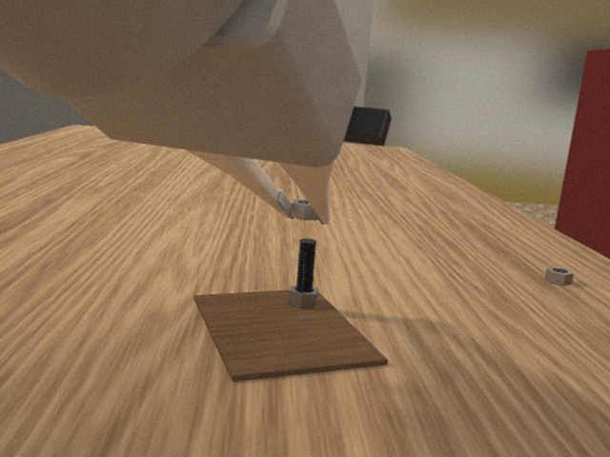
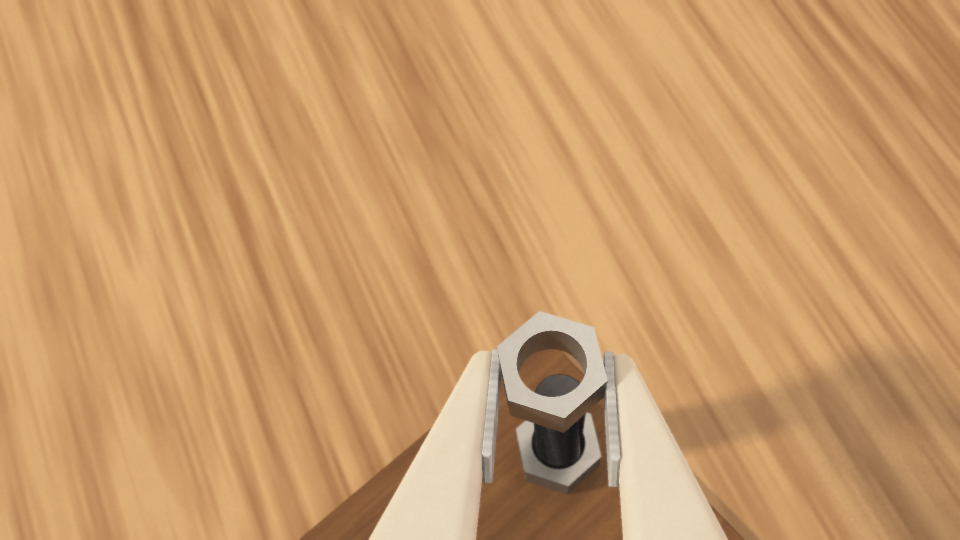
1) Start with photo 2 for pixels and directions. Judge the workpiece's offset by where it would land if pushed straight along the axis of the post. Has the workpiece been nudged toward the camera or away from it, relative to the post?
Toward it
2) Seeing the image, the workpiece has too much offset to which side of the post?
The left
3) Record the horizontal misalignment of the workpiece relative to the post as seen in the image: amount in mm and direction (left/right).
1.3 mm left
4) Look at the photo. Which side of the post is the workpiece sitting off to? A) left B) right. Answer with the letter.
A
